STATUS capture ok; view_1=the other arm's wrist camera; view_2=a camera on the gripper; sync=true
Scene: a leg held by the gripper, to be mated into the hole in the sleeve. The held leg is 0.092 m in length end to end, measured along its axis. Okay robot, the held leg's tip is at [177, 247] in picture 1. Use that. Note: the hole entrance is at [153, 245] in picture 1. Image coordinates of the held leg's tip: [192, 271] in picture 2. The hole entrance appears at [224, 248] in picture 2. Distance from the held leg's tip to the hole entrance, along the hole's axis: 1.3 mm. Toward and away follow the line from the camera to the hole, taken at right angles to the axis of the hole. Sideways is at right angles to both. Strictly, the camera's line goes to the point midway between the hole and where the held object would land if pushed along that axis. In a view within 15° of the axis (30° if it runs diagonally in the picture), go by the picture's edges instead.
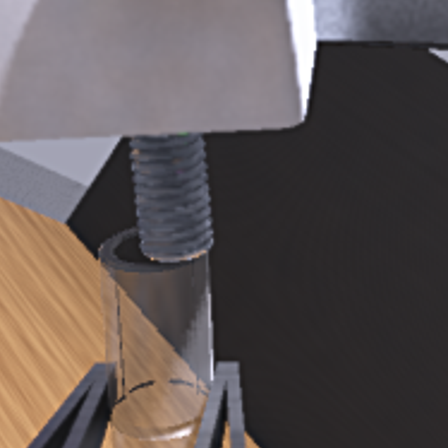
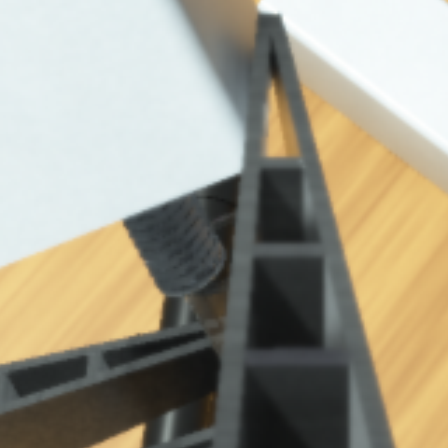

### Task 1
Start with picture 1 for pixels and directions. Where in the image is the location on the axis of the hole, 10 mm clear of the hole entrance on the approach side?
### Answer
[148, 160]
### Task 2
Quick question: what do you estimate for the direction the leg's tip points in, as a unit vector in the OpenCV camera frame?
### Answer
[0.05, 0.95, 0.30]
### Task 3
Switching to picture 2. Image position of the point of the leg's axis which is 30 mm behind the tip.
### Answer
[68, 35]
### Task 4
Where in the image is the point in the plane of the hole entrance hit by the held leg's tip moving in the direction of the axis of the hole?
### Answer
[197, 280]
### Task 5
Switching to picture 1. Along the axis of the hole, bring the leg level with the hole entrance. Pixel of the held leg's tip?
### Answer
[178, 257]
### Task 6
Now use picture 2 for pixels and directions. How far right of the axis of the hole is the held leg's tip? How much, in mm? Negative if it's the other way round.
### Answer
-4
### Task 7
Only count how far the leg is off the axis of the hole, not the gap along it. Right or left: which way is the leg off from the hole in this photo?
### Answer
It's off to the left.
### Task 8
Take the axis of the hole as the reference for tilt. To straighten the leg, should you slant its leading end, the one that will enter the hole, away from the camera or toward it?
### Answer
away
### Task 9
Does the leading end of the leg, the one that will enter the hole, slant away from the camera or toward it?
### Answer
toward
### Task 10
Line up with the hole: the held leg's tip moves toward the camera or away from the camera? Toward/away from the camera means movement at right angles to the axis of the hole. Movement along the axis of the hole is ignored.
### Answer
away
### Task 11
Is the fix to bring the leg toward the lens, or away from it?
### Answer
Away from the lens, 2 mm.
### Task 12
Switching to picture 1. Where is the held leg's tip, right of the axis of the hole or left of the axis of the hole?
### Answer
right
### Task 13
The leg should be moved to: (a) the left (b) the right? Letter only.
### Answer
a
